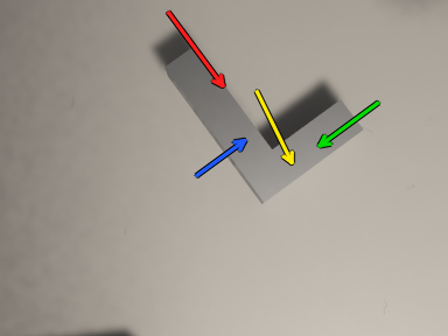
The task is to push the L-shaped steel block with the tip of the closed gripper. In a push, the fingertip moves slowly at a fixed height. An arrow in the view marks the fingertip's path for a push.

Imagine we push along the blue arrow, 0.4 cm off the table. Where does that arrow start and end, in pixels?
From (196, 175) to (244, 140)

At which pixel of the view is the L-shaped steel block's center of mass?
(258, 131)

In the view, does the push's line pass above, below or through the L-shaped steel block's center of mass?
Through it

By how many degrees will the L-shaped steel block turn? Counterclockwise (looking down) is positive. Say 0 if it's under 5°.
0
